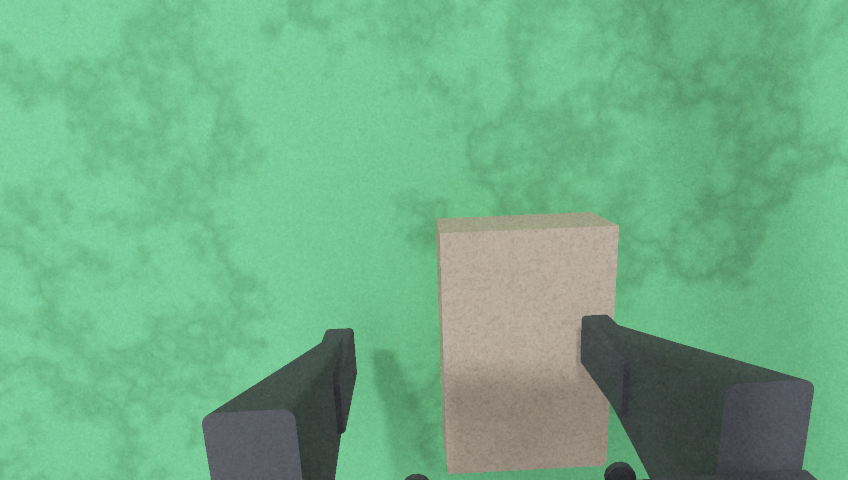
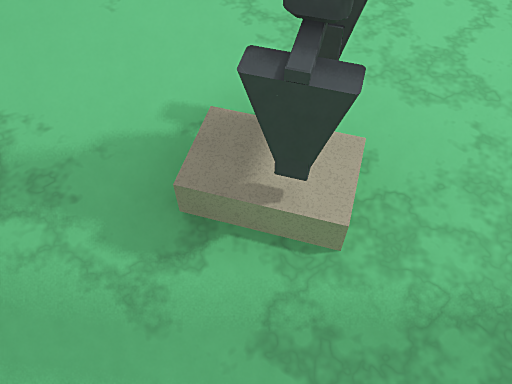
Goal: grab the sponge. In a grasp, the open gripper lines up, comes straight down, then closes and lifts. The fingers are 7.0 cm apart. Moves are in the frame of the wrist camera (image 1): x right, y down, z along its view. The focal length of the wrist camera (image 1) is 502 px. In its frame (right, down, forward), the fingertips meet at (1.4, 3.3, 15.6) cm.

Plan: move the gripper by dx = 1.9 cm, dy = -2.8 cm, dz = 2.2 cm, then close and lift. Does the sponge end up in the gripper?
Yes
